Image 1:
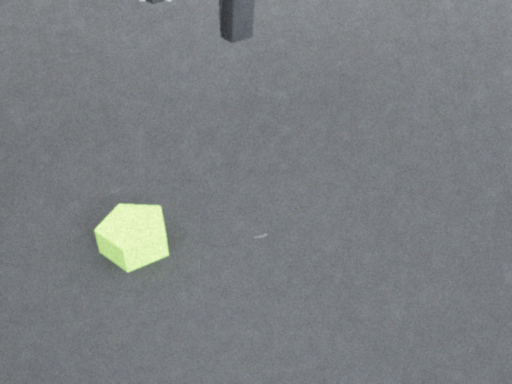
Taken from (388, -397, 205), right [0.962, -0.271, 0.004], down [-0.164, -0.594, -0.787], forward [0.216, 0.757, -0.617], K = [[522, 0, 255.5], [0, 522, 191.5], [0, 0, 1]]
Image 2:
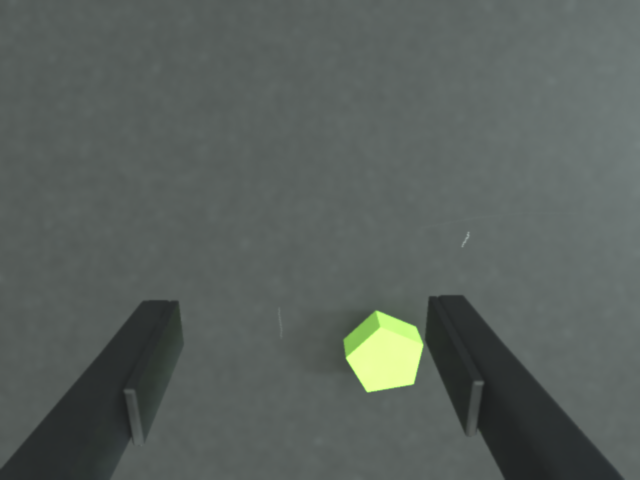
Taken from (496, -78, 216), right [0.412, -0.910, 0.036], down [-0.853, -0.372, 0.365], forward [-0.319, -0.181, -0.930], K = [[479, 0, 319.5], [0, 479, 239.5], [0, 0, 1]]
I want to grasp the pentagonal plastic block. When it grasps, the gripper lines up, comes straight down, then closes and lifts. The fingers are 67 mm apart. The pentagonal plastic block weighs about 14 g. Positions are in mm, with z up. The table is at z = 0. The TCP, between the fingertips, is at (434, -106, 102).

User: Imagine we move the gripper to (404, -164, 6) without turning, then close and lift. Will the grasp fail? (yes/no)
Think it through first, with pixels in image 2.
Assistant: Open fingertips: (318, 309) and (450, 307)
Their height above the table: 6 mm
Way in: clear.
The fingers overlap it by 10 mm from their tips.
They only catch its edge, so the first finger pushes it aside.
Answer: yes
